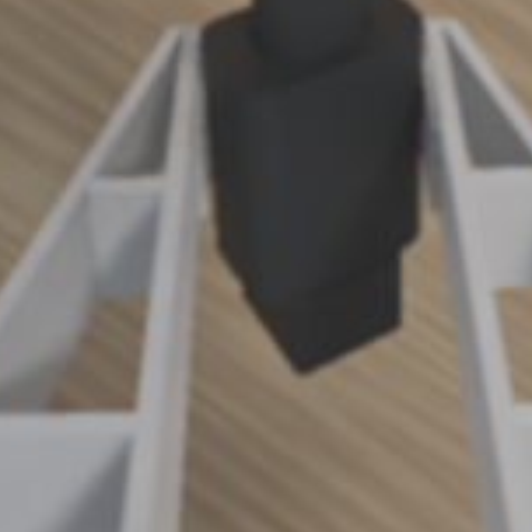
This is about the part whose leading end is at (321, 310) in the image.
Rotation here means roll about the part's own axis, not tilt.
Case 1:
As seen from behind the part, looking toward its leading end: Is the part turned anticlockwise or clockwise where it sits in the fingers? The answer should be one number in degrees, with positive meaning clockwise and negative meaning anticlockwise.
-29
